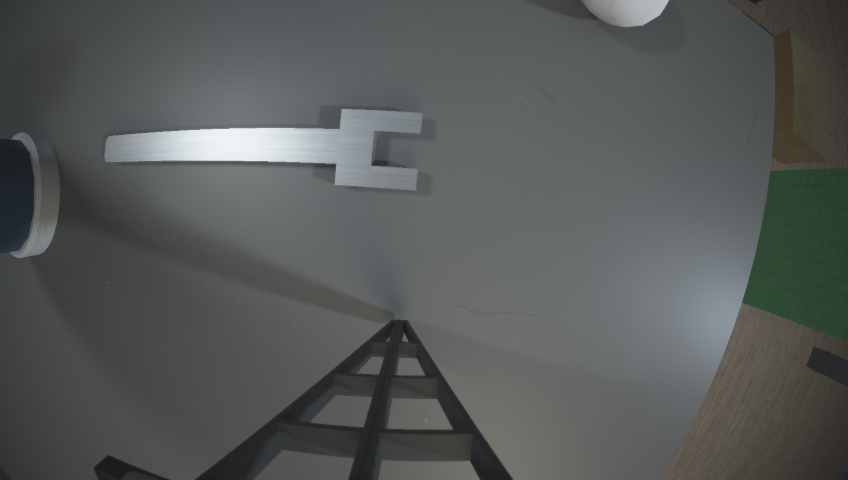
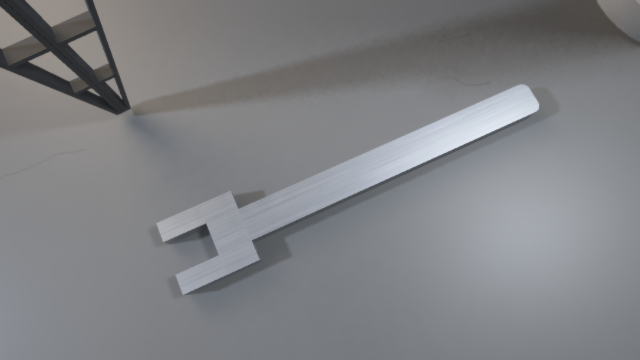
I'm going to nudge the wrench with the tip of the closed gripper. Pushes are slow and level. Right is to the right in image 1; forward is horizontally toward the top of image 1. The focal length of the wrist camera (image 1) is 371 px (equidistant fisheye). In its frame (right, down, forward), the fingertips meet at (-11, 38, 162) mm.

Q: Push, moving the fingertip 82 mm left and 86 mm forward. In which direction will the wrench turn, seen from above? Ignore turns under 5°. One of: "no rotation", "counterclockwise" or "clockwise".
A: no rotation
